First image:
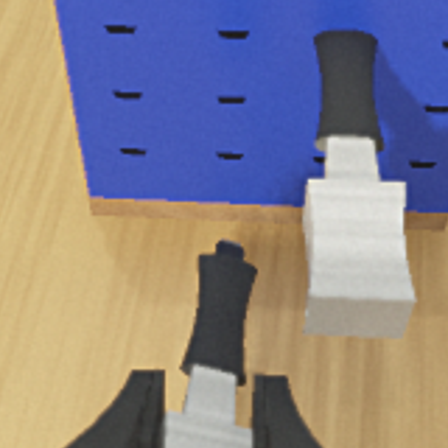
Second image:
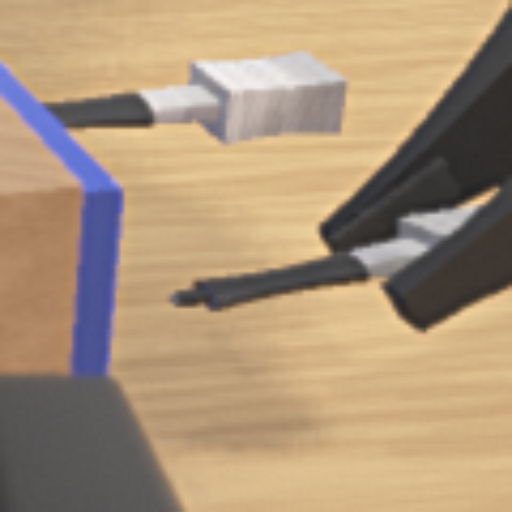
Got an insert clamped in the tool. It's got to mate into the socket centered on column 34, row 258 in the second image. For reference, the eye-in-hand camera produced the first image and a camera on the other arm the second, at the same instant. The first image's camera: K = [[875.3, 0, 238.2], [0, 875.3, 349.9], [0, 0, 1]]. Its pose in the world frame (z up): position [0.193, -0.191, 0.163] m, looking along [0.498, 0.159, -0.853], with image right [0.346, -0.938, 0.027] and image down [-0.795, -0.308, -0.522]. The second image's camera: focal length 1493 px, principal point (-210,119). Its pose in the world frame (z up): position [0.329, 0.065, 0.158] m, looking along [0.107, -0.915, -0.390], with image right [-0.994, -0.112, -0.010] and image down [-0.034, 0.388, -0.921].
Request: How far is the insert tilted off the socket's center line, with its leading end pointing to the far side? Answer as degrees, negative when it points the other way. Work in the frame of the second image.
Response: 6
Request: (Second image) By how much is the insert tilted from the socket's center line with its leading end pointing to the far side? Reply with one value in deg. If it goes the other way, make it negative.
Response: 6
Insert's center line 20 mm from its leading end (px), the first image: (220,322)
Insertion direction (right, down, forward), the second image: [-0.98, 0.09, -0.19]
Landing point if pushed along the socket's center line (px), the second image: (28,319)
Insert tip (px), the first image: (230,242)
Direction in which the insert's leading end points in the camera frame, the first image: [0.09, -0.78, 0.62]
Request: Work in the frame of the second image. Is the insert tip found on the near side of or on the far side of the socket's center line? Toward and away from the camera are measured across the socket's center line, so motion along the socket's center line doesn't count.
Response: Far side
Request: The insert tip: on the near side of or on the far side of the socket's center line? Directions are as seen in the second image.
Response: Far side
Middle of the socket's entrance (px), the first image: (231,100)
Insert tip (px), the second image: (172,302)
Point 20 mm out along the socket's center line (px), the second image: (151,244)
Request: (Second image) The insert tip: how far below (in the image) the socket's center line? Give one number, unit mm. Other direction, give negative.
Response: 9.6
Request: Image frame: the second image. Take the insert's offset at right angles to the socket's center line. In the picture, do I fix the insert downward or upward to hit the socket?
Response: Fix it upward in the picture.
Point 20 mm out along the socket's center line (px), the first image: (227,177)
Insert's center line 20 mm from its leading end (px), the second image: (287,279)
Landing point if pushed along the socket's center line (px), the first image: (235,144)
